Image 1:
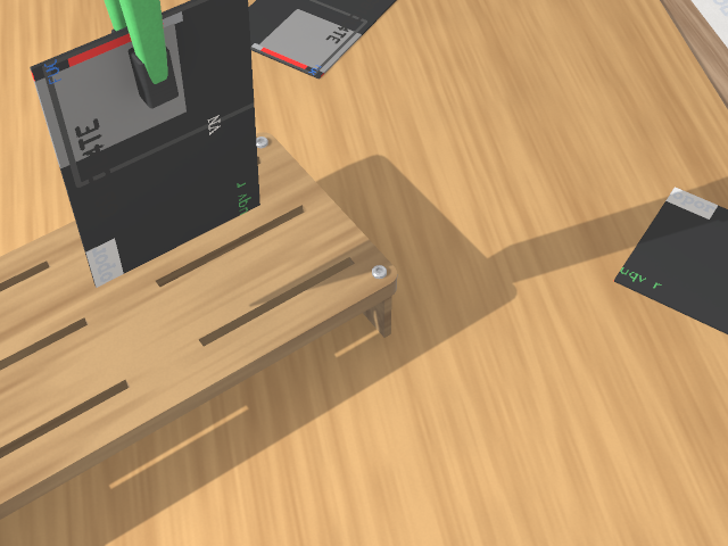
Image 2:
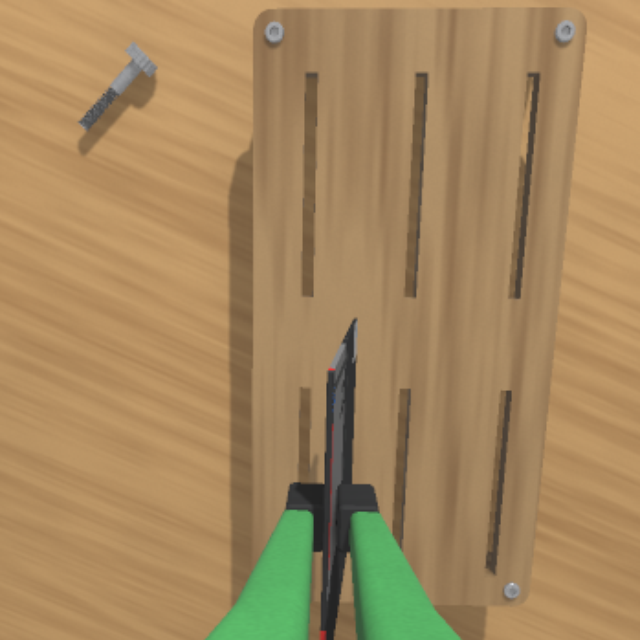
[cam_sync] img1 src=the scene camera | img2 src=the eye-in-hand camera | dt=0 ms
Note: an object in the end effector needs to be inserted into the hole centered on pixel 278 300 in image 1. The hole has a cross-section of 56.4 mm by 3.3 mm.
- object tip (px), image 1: (180,244)
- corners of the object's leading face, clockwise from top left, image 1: (99,283), (254,205), (256,207), (100,285)
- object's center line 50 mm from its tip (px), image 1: (160,129)
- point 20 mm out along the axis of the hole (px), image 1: (273,260)
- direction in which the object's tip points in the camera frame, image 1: [-0.04, 0.56, 0.83]
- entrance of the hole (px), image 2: (303,482)
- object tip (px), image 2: (352,428)
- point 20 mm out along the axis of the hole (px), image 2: (303,502)
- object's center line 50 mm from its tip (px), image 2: (339,483)
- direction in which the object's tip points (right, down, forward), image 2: [0.14, -0.29, 0.95]
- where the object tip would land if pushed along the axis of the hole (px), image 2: (346,404)
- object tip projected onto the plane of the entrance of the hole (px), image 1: (195,310)
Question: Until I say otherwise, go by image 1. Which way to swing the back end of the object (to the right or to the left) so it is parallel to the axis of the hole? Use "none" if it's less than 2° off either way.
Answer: left
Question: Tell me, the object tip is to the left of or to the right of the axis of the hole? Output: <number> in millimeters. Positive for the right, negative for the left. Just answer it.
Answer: -26.1
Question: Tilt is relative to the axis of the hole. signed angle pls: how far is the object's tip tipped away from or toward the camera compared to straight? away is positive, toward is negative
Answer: +5°
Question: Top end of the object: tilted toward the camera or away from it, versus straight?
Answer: Toward
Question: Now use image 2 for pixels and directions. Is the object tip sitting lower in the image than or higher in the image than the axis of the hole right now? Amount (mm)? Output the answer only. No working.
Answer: higher, 23.4 mm
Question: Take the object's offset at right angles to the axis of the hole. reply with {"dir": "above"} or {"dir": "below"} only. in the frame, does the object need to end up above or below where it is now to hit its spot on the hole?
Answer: {"dir": "below"}
